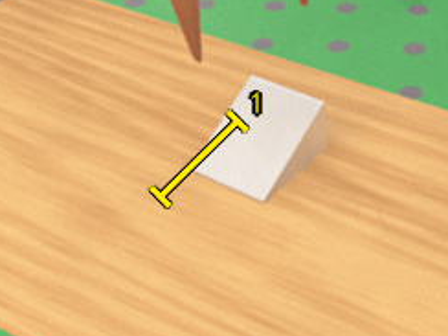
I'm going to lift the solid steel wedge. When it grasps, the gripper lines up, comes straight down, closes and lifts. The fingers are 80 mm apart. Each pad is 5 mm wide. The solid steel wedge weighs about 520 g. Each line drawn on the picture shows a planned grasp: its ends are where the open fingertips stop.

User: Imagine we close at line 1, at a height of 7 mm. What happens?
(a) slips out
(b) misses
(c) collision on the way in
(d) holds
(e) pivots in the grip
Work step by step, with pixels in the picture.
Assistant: Open fingertips: (160, 196) and (237, 121)
Way in: a finger hits the solid steel wedge at (237, 96).
Answer: c
